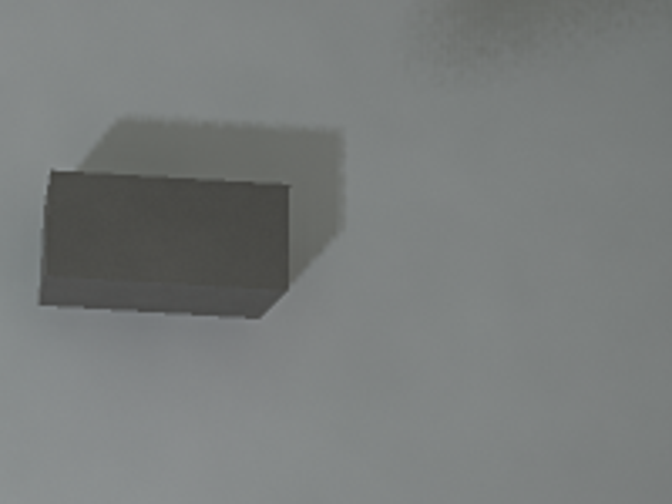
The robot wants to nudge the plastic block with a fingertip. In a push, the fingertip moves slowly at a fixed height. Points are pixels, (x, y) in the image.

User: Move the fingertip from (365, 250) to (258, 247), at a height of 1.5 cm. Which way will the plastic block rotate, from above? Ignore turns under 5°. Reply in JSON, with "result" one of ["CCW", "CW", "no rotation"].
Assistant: {"result": "no rotation"}
